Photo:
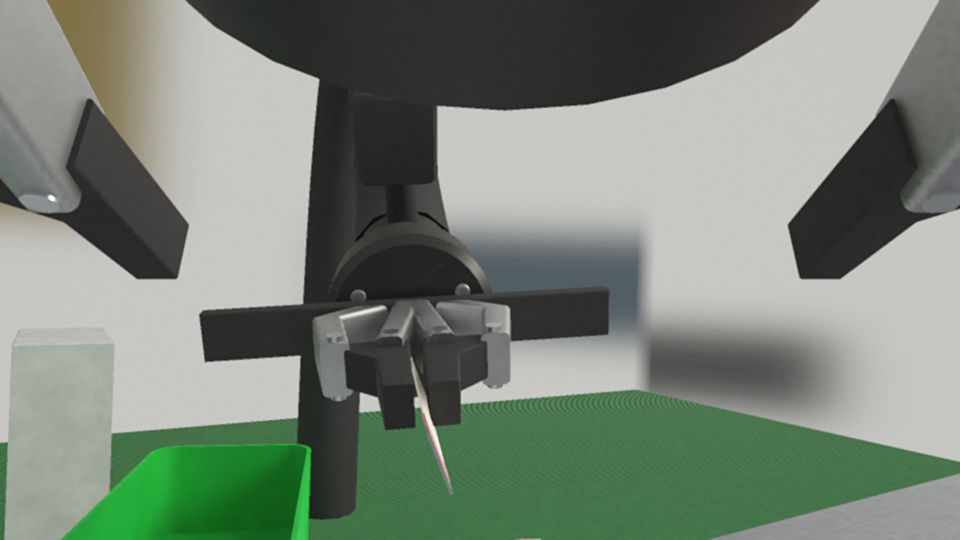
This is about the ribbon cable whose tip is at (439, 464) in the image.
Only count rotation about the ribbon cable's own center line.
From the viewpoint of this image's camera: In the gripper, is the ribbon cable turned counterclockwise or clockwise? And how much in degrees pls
17° counterclockwise
